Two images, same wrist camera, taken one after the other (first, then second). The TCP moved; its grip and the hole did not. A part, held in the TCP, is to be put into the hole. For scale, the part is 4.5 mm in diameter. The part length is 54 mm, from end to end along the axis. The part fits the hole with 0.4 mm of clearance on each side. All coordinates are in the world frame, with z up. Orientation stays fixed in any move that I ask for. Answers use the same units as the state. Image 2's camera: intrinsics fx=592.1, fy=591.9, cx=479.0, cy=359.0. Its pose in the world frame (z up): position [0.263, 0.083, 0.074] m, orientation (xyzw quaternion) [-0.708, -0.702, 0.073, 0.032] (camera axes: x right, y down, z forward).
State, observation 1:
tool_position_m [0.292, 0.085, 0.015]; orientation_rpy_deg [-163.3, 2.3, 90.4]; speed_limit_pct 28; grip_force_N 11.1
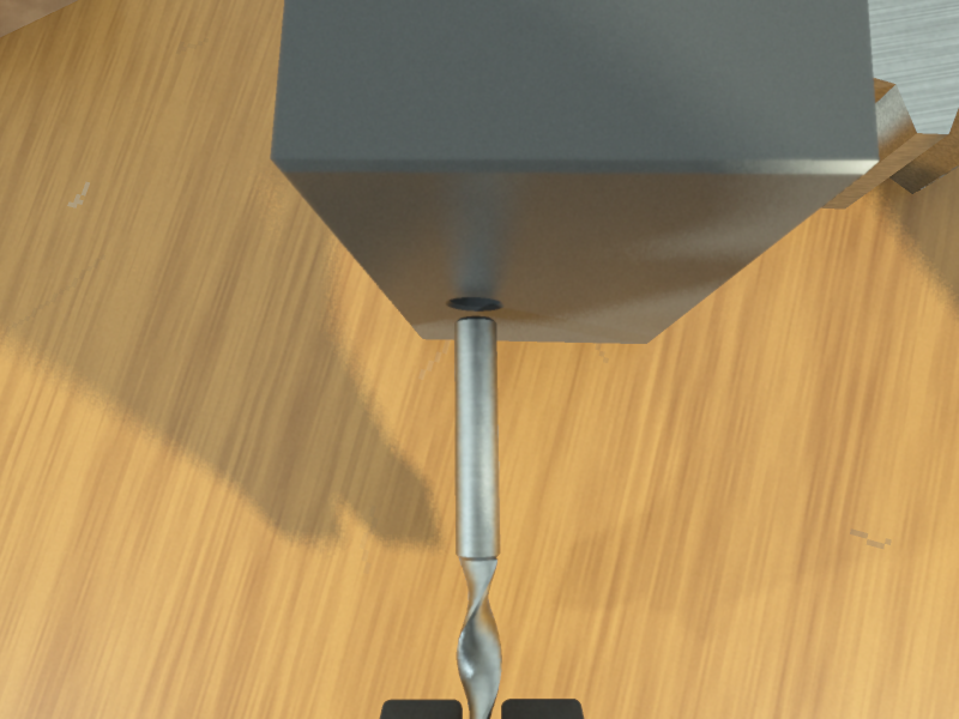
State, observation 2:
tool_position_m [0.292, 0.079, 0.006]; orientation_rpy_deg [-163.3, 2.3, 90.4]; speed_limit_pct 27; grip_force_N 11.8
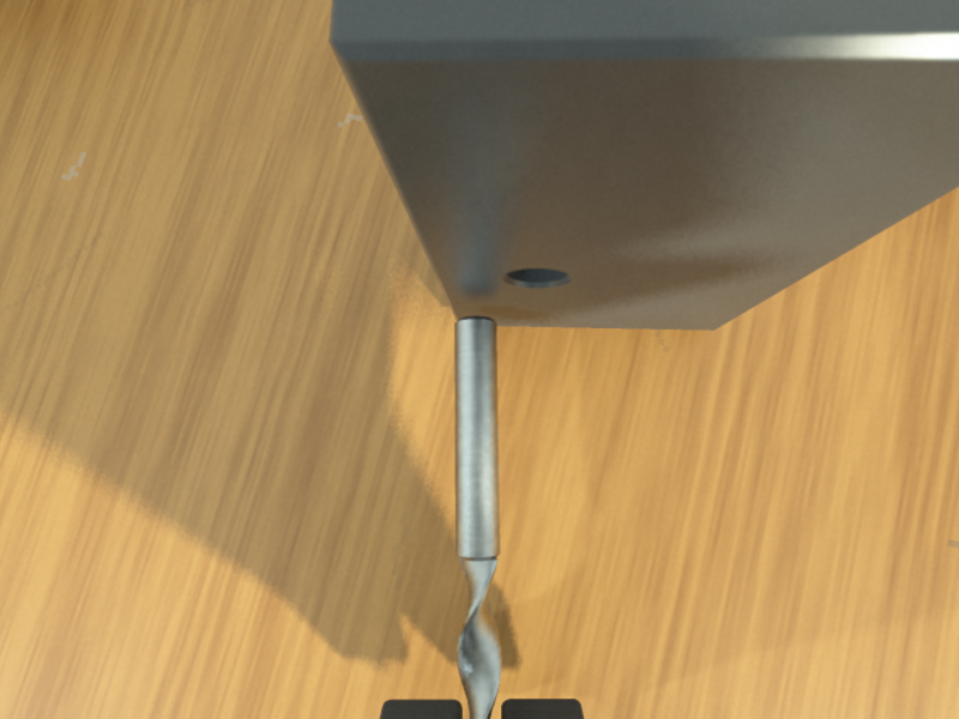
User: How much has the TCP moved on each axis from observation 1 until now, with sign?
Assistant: [0.000, -0.006, -0.009]
